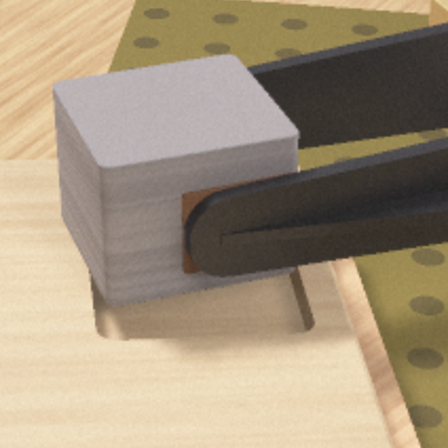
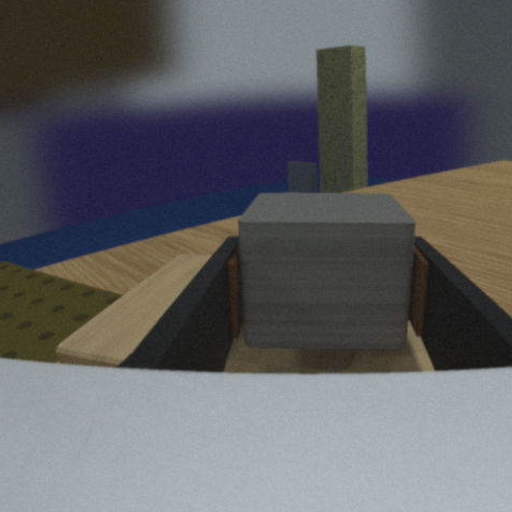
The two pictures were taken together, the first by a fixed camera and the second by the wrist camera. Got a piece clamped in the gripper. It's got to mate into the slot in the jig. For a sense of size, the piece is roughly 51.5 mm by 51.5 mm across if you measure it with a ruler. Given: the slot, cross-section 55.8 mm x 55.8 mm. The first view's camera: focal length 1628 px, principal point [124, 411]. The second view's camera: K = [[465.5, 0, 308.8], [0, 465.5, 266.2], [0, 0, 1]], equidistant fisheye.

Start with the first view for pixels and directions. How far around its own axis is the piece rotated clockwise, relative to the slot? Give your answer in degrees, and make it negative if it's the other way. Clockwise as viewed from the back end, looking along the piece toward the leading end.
-11
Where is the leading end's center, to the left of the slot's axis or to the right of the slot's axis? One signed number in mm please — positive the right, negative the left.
-5.8
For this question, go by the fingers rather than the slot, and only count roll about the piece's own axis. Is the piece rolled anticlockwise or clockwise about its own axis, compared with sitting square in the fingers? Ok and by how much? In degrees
1° clockwise
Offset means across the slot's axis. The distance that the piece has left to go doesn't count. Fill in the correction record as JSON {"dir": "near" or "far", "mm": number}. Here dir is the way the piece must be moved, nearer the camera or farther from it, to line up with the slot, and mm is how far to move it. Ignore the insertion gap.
{"dir": "near", "mm": 13.4}
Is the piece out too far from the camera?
Yes
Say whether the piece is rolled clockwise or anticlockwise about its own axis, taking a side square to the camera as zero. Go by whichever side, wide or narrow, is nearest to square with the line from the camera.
anticlockwise
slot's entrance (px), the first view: [195, 276]
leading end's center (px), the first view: [174, 242]
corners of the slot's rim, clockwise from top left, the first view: [83, 225], [283, 219], [318, 333], [97, 341]
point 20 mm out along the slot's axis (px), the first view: [198, 211]
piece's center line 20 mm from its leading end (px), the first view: [173, 177]
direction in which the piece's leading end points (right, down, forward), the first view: [0.04, 0.80, 0.60]
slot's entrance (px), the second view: [284, 323]
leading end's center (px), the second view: [324, 315]
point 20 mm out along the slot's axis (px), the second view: [281, 271]
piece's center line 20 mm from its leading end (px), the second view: [325, 262]
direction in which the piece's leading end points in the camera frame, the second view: [0.00, 0.95, 0.31]
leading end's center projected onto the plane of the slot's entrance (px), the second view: [325, 320]
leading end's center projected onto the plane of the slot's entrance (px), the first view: [174, 249]
